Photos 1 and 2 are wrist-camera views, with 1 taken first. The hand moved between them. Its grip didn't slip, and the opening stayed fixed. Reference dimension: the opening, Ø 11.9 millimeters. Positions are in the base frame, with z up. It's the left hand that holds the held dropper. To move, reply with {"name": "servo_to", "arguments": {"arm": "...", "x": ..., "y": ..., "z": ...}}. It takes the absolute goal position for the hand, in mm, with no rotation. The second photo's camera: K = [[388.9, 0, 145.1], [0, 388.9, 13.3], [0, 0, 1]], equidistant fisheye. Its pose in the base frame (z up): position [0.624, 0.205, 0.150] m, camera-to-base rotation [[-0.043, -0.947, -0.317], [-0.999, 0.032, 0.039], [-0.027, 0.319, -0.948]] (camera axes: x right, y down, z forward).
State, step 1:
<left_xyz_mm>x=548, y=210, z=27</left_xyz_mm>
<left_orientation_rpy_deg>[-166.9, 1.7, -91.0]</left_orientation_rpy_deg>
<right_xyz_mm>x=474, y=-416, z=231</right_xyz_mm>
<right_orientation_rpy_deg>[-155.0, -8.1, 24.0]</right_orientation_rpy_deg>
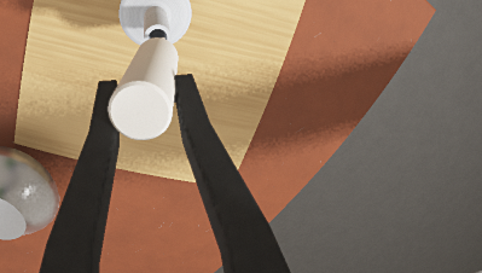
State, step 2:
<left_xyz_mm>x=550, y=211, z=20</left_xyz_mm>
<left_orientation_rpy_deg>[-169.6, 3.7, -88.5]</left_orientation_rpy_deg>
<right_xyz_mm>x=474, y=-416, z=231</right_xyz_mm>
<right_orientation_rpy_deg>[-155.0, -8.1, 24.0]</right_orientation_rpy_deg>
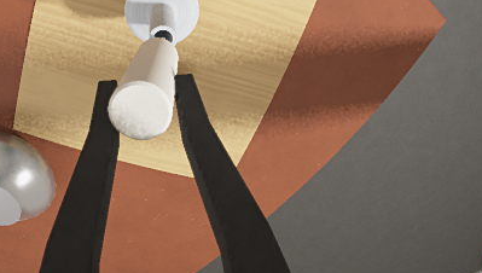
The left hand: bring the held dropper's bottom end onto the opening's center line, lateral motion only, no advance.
{"name": "servo_to", "arguments": {"arm": "left", "x": 550, "y": 211, "z": 20}}
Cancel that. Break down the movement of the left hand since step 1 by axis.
x=2, y=1, z=-7
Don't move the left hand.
{"name": "servo_to", "arguments": {"arm": "left", "x": 550, "y": 211, "z": 20}}
